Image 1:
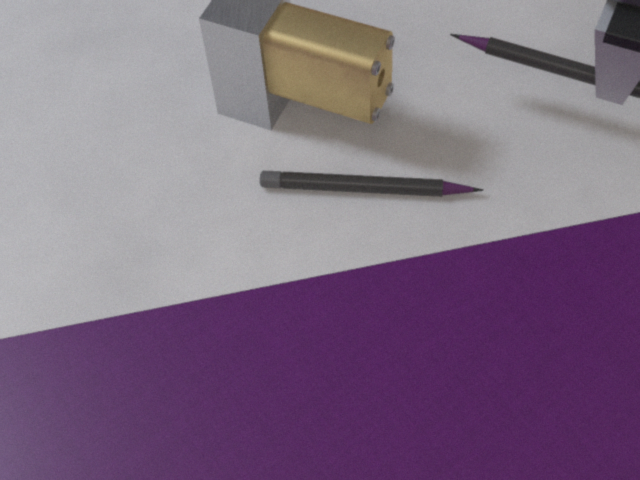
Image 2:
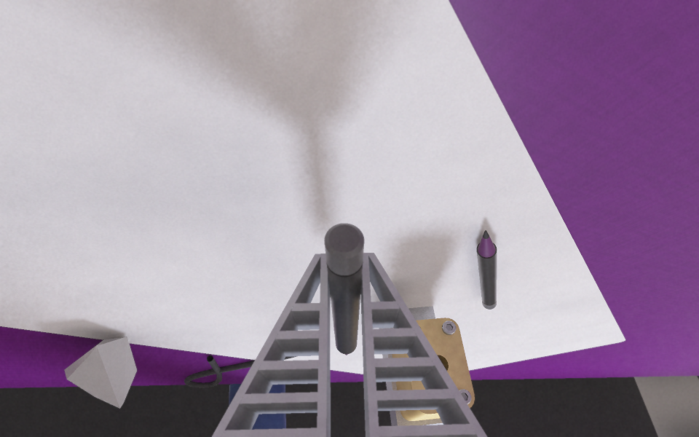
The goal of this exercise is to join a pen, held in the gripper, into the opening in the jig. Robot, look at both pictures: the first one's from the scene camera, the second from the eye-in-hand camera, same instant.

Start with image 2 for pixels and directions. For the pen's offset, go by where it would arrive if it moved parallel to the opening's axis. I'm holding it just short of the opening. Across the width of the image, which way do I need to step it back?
To the right.
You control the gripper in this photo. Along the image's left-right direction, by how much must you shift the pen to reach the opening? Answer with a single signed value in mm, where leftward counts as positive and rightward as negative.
-45 mm
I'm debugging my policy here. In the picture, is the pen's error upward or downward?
Upward
